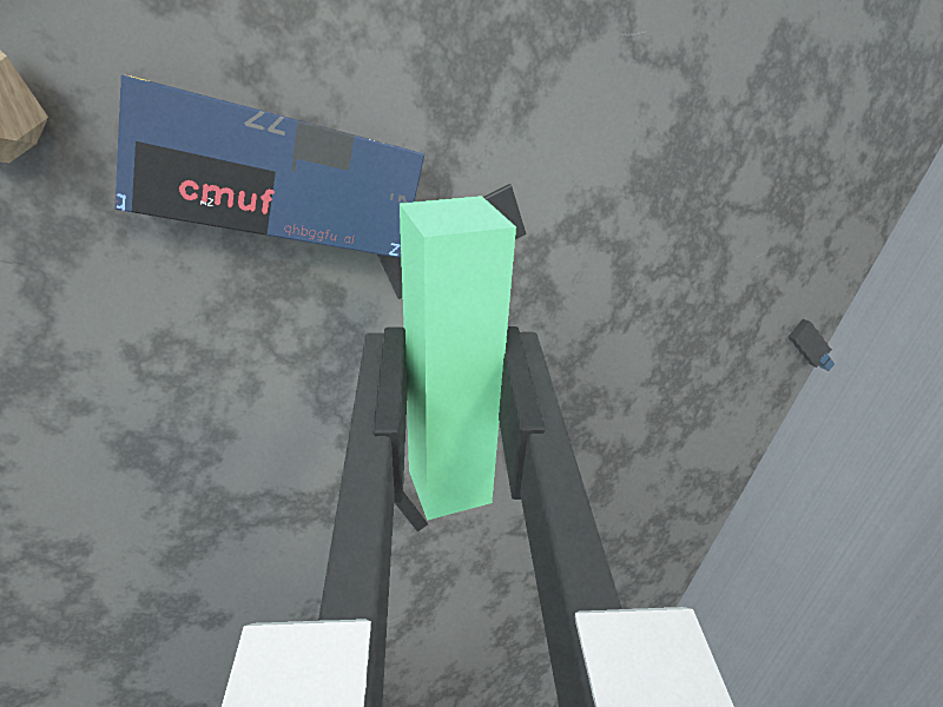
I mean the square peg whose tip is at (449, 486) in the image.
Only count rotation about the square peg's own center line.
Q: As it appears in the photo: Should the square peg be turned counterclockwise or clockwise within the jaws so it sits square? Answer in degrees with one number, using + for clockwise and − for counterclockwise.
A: +16.3
